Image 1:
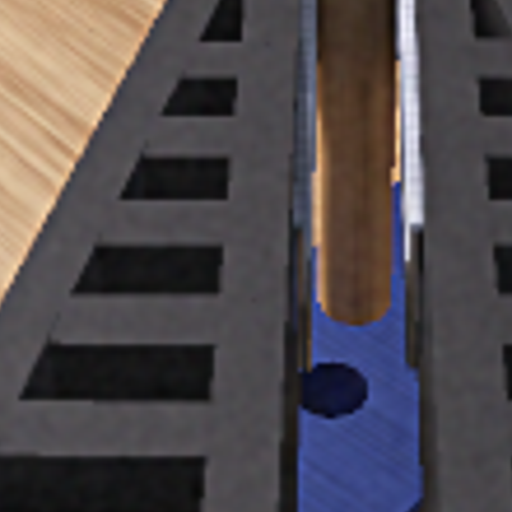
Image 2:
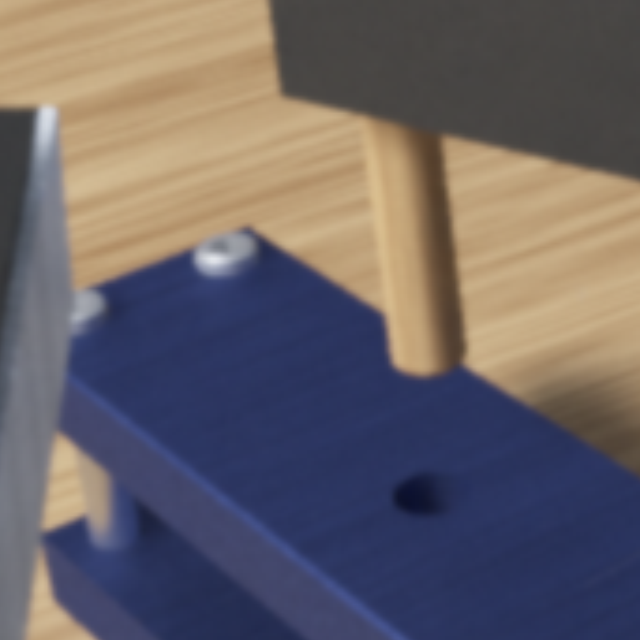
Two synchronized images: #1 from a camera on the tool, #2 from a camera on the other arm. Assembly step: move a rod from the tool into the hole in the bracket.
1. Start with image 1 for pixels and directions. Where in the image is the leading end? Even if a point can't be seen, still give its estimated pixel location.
[355, 306]
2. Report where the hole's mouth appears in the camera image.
[330, 389]
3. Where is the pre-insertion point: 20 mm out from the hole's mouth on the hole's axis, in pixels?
[328, 221]
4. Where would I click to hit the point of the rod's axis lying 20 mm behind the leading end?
[356, 119]
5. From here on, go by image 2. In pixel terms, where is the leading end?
[431, 362]
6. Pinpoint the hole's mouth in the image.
[433, 493]
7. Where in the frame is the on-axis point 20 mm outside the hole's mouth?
[406, 271]
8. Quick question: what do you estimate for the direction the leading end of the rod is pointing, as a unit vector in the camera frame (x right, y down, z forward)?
[0.11, 0.87, 0.47]
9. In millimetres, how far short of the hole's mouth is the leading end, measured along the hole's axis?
11 mm
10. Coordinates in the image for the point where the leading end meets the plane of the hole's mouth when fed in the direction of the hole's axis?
[445, 479]
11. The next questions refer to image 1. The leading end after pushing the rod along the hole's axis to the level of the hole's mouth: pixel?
[355, 393]
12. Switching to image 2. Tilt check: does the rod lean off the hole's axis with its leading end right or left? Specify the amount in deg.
0 degrees
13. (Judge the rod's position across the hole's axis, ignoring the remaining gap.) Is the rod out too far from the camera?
Yes
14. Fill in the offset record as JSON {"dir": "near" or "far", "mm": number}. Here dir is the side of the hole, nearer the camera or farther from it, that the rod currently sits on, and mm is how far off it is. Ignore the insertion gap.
{"dir": "far", "mm": 2}
